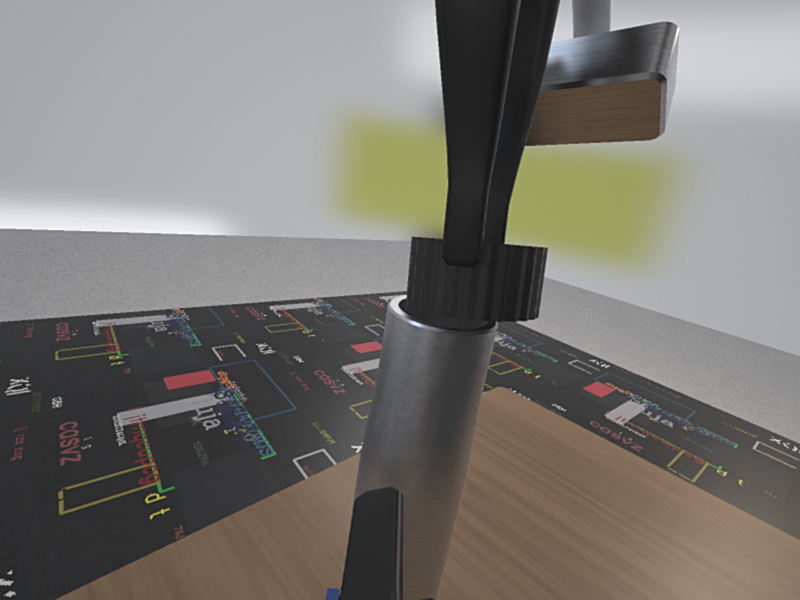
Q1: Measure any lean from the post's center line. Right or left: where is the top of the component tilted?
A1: left
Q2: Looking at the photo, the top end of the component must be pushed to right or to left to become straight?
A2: right
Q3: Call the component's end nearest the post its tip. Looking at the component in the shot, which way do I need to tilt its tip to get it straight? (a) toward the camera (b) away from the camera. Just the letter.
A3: b
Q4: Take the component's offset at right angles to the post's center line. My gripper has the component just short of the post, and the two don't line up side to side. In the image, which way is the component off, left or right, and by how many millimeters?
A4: Right, 7 mm
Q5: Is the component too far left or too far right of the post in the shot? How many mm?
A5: Right, 7 mm
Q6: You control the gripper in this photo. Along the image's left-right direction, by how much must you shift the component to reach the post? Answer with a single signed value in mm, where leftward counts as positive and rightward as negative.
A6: +7 mm
